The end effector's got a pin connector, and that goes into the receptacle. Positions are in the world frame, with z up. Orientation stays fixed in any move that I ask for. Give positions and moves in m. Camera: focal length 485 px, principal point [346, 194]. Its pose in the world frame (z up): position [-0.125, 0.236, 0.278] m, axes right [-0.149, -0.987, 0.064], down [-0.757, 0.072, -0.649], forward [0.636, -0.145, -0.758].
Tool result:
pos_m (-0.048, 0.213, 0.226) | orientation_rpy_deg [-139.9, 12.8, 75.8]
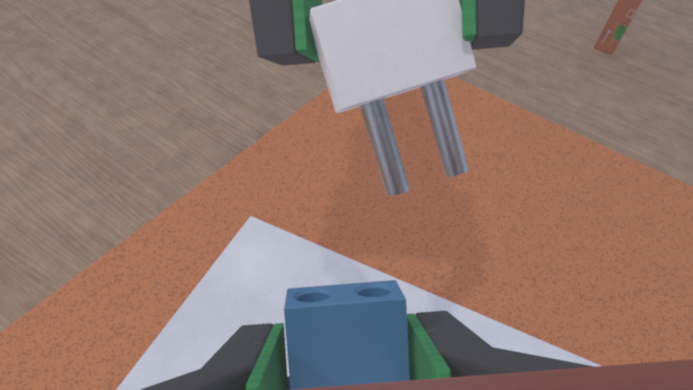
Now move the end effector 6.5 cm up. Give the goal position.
(-0.048, 0.213, 0.291)

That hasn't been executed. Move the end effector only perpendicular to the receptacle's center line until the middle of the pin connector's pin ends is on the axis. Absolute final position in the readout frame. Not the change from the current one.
(-0.047, 0.231, 0.225)
